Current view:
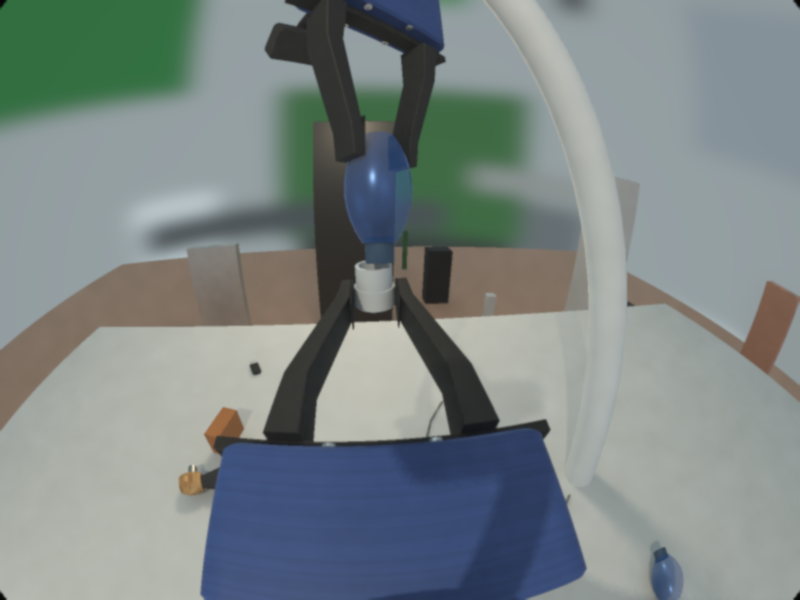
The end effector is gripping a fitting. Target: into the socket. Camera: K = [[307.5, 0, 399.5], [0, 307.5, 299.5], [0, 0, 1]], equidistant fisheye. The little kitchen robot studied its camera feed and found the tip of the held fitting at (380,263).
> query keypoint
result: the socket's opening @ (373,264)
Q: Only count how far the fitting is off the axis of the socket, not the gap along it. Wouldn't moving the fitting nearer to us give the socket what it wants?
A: No
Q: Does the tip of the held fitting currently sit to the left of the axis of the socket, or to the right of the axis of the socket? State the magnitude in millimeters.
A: Right, 3.7 mm
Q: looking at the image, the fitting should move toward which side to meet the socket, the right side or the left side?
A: the left side
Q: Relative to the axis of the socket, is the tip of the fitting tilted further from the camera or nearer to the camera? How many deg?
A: Nearer, 14°
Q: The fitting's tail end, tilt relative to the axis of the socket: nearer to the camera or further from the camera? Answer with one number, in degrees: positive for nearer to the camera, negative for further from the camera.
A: -14
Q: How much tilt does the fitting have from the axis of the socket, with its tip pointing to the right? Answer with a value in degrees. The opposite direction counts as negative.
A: 0
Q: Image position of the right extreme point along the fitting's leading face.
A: (394,262)
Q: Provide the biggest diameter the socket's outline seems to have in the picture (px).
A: 31 px
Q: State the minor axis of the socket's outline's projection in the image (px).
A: 9 px
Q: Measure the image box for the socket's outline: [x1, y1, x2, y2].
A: [358, 260, 388, 269]
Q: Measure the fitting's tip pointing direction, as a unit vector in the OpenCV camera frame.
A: [0.02, 0.99, 0.17]
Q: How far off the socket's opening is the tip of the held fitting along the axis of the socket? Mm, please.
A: 2.3 mm
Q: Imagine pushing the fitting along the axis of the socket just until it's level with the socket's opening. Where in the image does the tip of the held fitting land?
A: (380,267)
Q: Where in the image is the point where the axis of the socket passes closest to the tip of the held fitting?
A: (373,260)
